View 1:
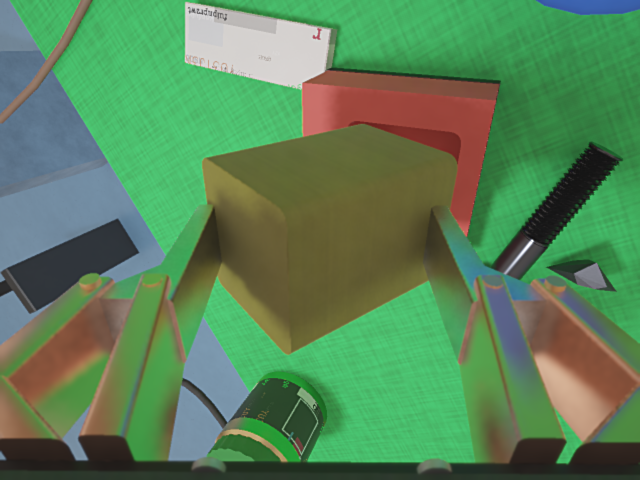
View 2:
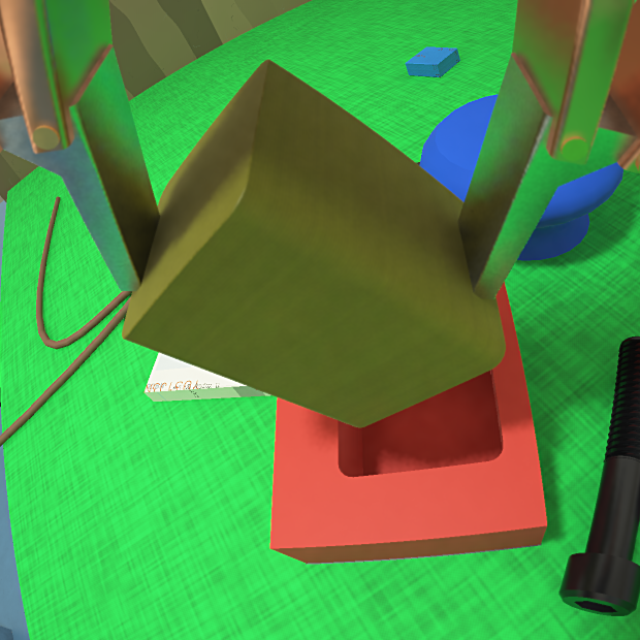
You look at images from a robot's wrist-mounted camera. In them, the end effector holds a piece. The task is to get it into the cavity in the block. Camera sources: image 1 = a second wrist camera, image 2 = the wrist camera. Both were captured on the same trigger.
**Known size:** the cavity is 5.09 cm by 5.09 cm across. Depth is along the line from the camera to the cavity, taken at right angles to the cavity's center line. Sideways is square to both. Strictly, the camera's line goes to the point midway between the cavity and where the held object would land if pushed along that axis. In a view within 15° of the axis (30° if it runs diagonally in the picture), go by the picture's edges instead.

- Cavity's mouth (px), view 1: (396, 180)
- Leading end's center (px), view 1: (395, 199)
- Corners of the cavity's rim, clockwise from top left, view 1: (346, 119), (463, 133), (444, 238), (343, 218)
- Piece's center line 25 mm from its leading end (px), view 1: (347, 217)
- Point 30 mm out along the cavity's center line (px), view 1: (379, 208)
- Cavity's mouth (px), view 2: (414, 392)
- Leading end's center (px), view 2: (415, 317)
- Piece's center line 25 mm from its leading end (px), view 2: (345, 276)
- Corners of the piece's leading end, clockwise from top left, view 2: (350, 288), (473, 203), (509, 361), (352, 432)
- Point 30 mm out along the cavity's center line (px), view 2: (394, 344)
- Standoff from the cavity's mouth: 32.1 mm
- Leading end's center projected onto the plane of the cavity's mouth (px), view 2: (433, 373)
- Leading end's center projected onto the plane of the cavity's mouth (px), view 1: (412, 170)
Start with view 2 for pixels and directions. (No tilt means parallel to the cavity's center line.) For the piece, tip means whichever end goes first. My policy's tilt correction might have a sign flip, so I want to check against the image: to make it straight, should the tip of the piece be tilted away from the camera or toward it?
The tip should be tilted away from the camera.
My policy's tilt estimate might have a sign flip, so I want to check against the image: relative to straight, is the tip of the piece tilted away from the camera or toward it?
The tip is tilted toward the camera.
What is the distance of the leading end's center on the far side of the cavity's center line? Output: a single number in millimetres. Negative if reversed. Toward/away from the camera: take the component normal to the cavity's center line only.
4.3
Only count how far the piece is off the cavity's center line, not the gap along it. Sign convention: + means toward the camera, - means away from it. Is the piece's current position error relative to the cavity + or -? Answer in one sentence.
The error is -.
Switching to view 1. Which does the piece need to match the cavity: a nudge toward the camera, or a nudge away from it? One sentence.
It needs a nudge away from the camera.
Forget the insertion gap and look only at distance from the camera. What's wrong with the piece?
Too close to the camera.
